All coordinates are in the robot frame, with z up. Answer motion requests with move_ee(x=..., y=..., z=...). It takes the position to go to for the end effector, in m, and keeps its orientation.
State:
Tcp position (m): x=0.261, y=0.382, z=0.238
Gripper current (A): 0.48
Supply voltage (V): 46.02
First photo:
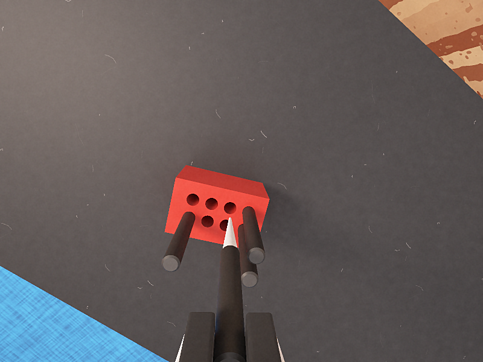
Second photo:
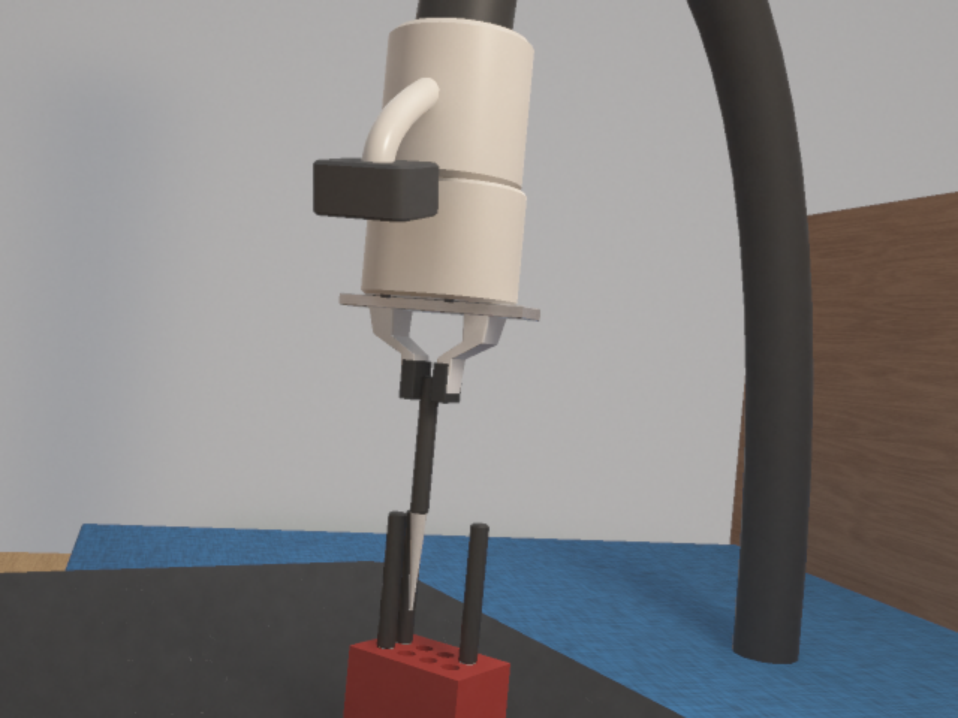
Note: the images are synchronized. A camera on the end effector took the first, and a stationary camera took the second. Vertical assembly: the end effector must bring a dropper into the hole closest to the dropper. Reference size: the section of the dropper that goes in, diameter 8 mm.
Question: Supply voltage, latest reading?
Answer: 46.02 V
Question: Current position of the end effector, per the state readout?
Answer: x=0.261, y=0.382, z=0.238
